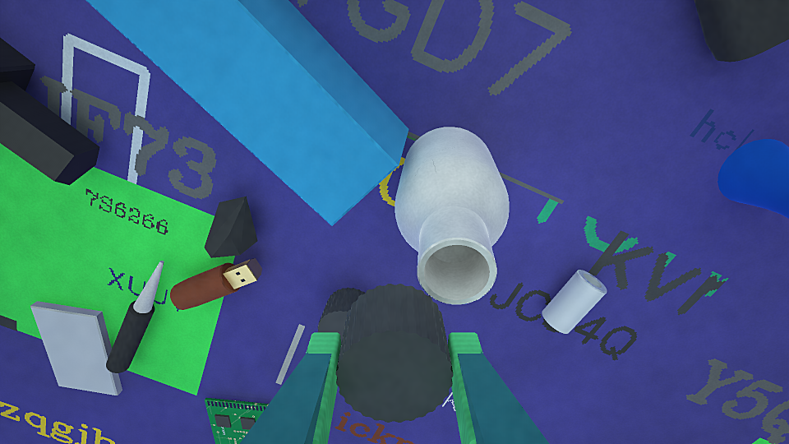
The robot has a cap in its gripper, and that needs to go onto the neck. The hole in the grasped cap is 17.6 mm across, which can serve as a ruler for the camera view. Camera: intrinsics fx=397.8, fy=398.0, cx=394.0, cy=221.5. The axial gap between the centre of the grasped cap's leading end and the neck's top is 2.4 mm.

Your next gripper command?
Swing the cap's back end 5 degrees left and 4 degrees to the far side, pivoting on its leading end. Shift the cap 12.8 mm right and 13.0 mm to the near side. Then push it straight on.
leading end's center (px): (394, 326)
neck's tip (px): (456, 273)
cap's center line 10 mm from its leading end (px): (394, 357)
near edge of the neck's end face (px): (459, 238)
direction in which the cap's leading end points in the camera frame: [0.00, -0.37, 0.93]
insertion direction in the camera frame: [0.09, -0.43, 0.90]
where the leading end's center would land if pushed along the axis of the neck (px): (395, 319)
